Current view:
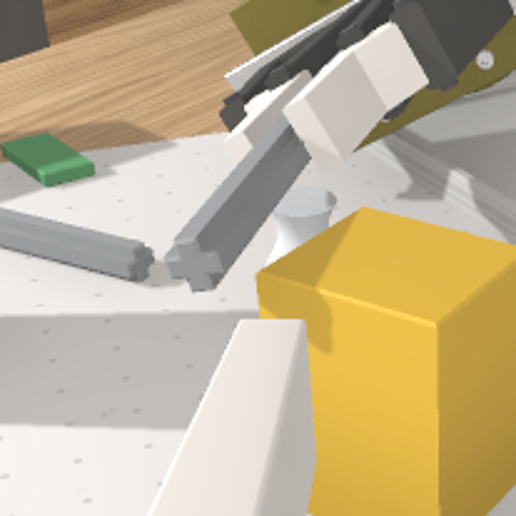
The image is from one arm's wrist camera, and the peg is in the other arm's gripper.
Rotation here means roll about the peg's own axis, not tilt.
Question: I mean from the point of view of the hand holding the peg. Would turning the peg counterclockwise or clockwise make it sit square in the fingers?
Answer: Clockwise
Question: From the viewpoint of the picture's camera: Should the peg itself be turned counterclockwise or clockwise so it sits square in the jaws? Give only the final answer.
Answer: Counterclockwise
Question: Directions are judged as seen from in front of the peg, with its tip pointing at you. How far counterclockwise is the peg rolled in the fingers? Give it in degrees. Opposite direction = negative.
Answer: -18
